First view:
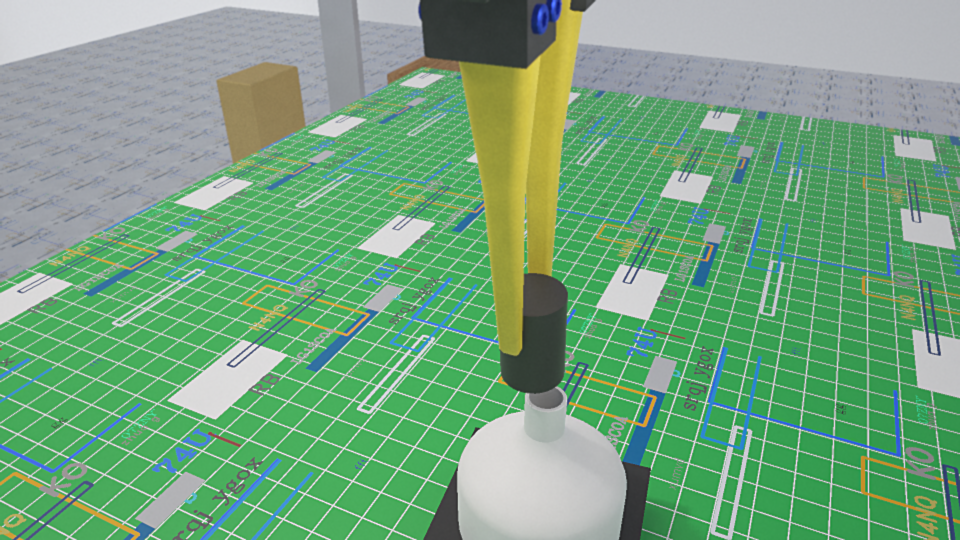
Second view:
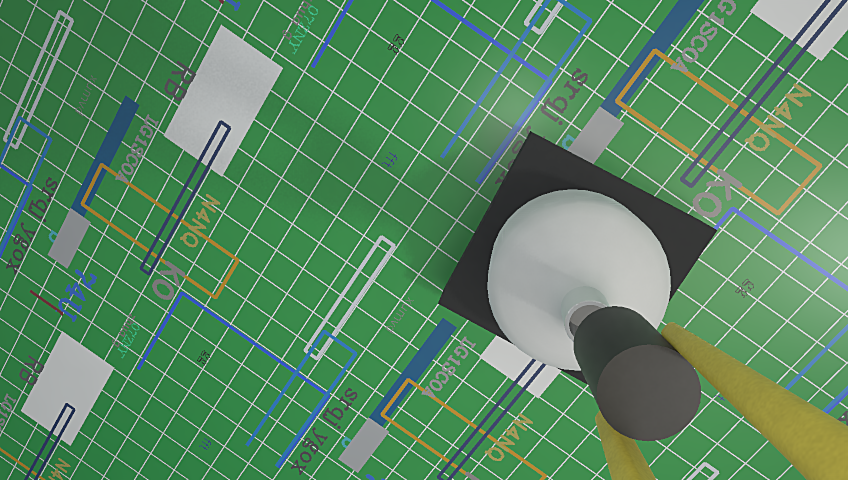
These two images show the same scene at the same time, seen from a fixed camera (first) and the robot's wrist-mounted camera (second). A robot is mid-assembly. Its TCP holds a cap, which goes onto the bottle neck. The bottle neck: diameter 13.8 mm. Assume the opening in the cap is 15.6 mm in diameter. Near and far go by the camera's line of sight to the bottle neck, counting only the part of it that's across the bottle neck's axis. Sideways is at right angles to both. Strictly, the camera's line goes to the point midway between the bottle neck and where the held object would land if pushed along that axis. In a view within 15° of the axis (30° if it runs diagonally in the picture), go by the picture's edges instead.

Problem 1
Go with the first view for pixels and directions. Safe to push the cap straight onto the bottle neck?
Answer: No. Swing the cap's rear end 5 deg away from the camera, pivoting on its leading end. Shift the cap 4.9 mm right. Then push it straight on.
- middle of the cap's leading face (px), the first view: (532, 370)
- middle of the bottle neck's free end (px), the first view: (546, 397)
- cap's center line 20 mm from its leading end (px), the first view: (532, 323)
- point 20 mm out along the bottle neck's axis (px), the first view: (549, 348)
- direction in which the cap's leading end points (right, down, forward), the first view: [0.04, 0.80, 0.60]
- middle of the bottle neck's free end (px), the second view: (590, 324)
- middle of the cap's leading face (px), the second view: (613, 344)
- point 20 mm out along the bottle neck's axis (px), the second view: (600, 353)
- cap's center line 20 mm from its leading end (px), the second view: (633, 372)
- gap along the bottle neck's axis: 10.7 mm
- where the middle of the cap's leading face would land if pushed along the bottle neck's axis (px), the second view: (607, 329)
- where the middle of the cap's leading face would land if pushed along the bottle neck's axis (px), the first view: (531, 395)
